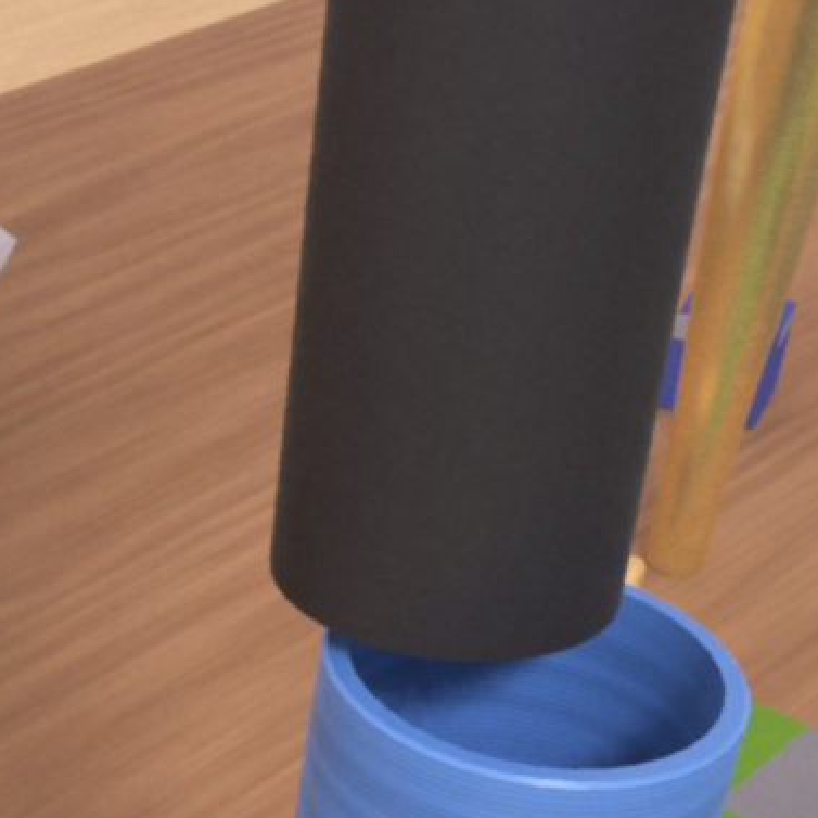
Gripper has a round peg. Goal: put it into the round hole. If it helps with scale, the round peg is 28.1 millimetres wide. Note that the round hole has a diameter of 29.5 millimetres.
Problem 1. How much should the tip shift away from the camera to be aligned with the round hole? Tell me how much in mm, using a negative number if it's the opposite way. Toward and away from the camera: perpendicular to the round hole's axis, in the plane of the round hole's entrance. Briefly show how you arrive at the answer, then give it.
Tip at (443, 574), round hole at (534, 661)
Gap along the axis ≈ 2.7 mm
Pushed straight in, it lands at (438, 603)
Its miss has a component of 40.8 px away from the camera
Scale that way ≈ 6.38 px/mm
Offset = 40.8 / 6.38 = 6.4 mm
=> -6.4
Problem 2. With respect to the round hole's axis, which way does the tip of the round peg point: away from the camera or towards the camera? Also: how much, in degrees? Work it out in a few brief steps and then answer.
Tip at (443, 574)
30 mm back along its center line: (496, 215)
If it were straight, that would be at (509, 222)
The difference has a component of 5.5 px away from the camera
At about 5.17 px/mm, that's 5.5 / 5.17 = 1.1 mm
Its back end leans asin(1.1 / 30) = 2° that way, so its tip points towards the camera
=> towards, 2°
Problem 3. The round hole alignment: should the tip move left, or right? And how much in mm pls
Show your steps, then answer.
Tip at (443, 574), round hole at (534, 661)
Gap along the axis ≈ 2.7 mm
Pushed straight in, it lands at (438, 603)
Its miss has a component of 105.4 px left
Scale that way ≈ 12.74 px/mm
Offset = 105.4 / 12.74 = 8.3 mm
=> right, 8.3 mm
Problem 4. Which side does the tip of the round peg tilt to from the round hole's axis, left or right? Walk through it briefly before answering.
Tip at (443, 574)
30 mm back along its center line: (496, 215)
If it were straight, that would be at (509, 222)
The difference has a component of 14.2 px left
At about 13.75 px/mm, that's 14.2 / 13.75 = 1.0 mm
Its back end leans asin(1.0 / 30) = 2° that way, so its tip points right
=> right
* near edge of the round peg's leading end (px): (423, 657)
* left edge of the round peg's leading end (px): (271, 549)
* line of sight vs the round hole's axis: 59°
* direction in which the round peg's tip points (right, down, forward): [-0.02, 0.83, 0.55]
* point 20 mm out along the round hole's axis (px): (583, 433)
